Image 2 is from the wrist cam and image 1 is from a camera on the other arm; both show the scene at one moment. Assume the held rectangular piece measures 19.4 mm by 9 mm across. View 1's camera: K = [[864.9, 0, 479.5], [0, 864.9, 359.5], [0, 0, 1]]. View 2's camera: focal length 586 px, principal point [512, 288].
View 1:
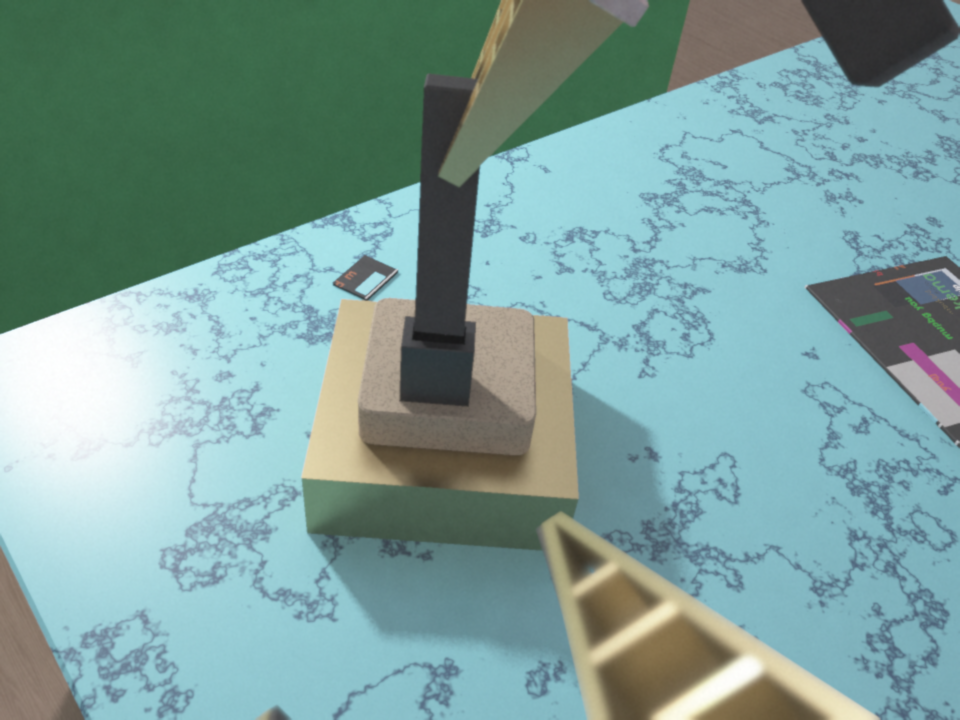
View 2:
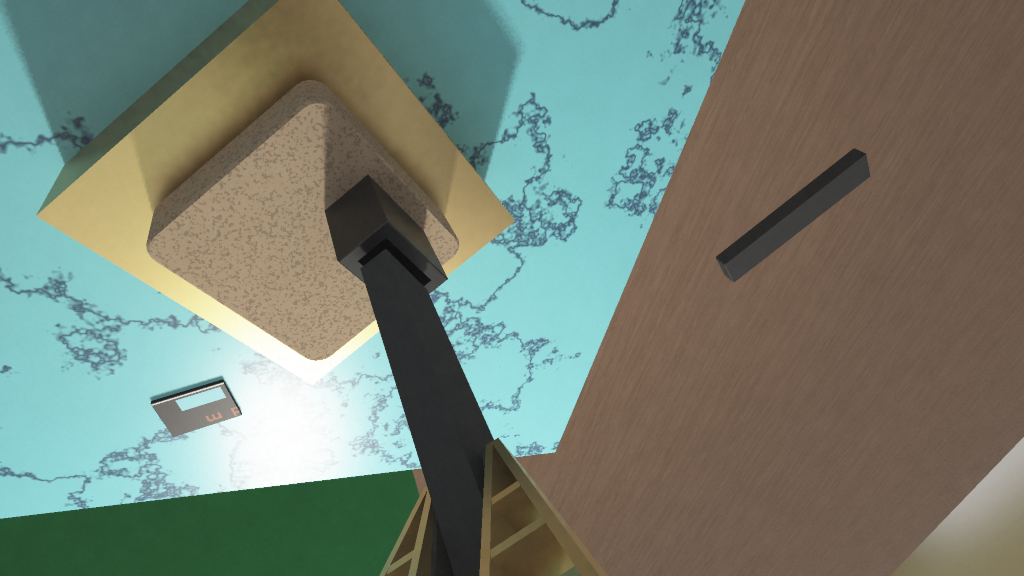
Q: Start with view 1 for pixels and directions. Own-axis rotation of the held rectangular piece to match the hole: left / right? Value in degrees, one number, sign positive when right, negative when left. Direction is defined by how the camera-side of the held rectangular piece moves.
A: 2
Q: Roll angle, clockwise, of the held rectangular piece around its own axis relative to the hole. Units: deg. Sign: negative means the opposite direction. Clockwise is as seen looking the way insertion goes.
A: 2
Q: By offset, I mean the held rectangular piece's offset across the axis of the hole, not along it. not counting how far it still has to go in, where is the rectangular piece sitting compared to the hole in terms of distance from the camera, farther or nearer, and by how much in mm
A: farther, 1 mm
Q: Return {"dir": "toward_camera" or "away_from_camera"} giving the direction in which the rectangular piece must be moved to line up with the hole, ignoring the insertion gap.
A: {"dir": "toward_camera"}
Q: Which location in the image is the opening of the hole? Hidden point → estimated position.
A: [439, 333]
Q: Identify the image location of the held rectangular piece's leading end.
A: [439, 327]
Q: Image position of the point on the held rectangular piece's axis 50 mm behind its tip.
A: [447, 222]
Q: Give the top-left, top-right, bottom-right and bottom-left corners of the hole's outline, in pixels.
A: [413, 322], [466, 326], [465, 344], [411, 340]
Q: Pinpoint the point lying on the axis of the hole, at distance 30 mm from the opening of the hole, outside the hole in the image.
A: [443, 273]
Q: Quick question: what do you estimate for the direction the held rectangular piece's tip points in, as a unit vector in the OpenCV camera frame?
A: [-0.08, 0.71, 0.70]
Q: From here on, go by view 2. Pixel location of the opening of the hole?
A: [395, 271]
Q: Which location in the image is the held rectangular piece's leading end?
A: [394, 277]
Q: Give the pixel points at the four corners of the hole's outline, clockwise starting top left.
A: [357, 261], [386, 237], [431, 280], [404, 301]
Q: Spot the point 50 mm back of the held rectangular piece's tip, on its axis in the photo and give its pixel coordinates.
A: [440, 398]
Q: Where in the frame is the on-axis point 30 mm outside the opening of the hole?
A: [420, 334]
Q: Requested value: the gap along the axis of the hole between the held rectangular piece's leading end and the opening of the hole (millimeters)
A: 2 mm
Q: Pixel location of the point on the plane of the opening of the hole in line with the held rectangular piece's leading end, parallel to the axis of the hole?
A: [392, 273]
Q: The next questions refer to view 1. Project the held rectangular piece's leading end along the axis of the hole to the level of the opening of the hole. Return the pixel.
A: [439, 331]
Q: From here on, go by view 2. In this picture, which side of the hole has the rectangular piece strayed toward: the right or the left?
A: It has strayed toward the left.
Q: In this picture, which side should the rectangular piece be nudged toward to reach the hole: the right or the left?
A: It should be nudged toward the right.
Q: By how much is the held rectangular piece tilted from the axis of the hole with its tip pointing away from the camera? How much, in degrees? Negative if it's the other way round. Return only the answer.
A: 0
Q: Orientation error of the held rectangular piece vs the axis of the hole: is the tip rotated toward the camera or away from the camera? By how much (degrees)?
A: 0°
